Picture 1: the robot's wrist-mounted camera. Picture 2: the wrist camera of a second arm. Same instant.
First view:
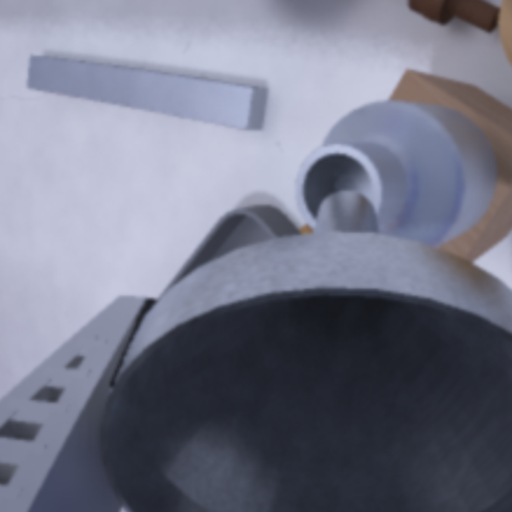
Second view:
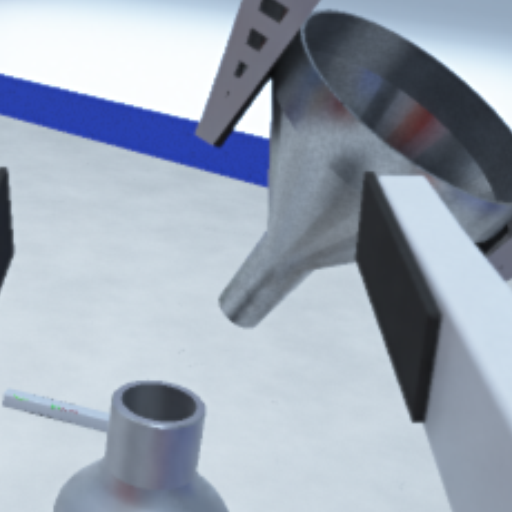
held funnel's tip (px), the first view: (347, 216)
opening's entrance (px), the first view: (337, 191)
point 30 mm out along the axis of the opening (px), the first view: (271, 205)
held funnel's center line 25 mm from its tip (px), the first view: (345, 289)
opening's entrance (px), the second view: (159, 402)
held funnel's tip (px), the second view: (239, 309)
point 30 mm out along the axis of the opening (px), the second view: (175, 288)
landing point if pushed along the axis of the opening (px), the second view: (221, 414)
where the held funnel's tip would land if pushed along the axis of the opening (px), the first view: (397, 202)
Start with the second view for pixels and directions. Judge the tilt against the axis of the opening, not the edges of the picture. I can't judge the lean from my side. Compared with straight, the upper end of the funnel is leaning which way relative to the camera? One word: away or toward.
toward
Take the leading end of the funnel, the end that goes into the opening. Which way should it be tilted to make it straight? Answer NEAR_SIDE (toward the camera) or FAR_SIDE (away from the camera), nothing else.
NEAR_SIDE
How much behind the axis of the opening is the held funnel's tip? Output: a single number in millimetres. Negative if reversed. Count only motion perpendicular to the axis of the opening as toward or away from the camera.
-1
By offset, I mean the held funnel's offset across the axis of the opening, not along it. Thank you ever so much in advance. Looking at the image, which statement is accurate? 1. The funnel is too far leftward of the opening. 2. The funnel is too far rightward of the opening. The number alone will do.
2
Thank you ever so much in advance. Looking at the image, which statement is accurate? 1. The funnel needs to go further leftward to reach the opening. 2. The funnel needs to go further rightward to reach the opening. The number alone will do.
1
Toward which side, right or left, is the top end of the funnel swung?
right
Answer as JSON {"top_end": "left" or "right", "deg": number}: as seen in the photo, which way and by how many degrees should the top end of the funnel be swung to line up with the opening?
{"top_end": "left", "deg": 24}
